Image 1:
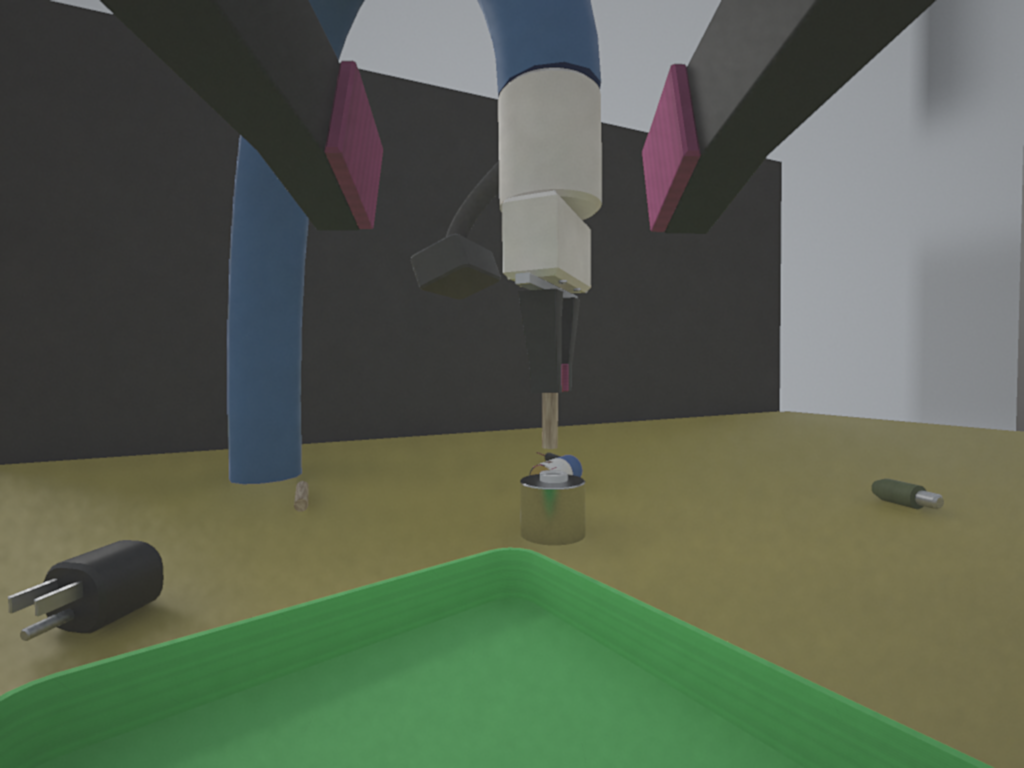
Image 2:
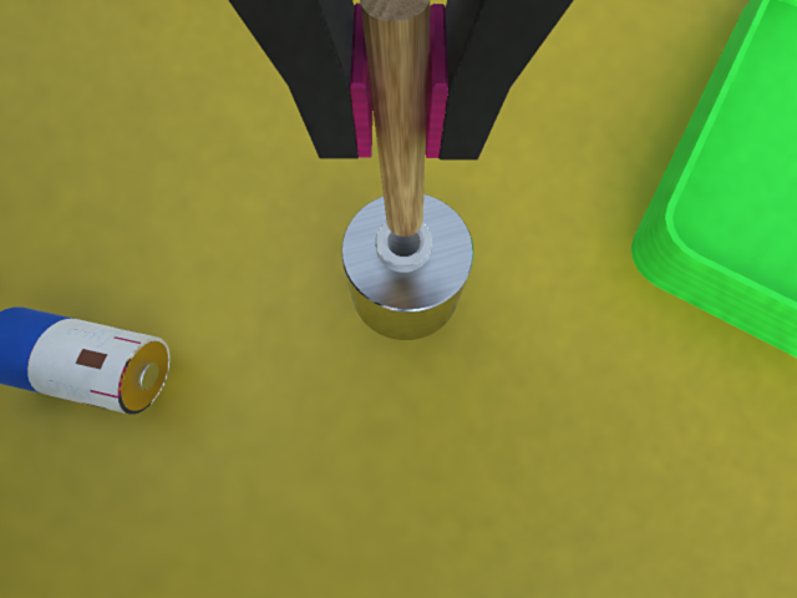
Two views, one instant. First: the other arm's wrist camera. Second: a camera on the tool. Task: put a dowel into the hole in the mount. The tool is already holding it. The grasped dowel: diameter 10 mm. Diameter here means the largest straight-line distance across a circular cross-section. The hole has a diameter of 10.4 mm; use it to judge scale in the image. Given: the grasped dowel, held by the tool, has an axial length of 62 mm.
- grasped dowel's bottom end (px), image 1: [549, 447]
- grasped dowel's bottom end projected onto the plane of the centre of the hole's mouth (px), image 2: [403, 246]
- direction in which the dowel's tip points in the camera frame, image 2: [0.03, 0.34, 0.94]
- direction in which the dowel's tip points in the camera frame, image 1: [0.00, 1.00, 0.00]
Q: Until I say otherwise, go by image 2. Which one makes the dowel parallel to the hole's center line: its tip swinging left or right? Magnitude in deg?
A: left, 2.3 degrees
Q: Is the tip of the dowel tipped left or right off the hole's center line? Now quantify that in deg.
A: right, 2.3 degrees
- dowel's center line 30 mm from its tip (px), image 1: [550, 401]
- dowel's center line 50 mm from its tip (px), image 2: [398, 67]
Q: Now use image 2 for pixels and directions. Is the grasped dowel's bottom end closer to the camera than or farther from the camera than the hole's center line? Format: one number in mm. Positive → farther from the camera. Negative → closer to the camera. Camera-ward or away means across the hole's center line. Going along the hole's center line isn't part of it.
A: -2.3
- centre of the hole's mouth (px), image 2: [403, 240]
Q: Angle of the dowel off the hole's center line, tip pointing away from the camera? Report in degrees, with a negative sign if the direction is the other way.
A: 0.0
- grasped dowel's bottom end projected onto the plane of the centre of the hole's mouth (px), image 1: [550, 472]
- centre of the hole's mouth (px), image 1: [553, 472]
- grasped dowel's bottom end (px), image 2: [404, 220]
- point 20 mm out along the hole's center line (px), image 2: [405, 205]
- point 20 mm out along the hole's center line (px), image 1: [553, 442]
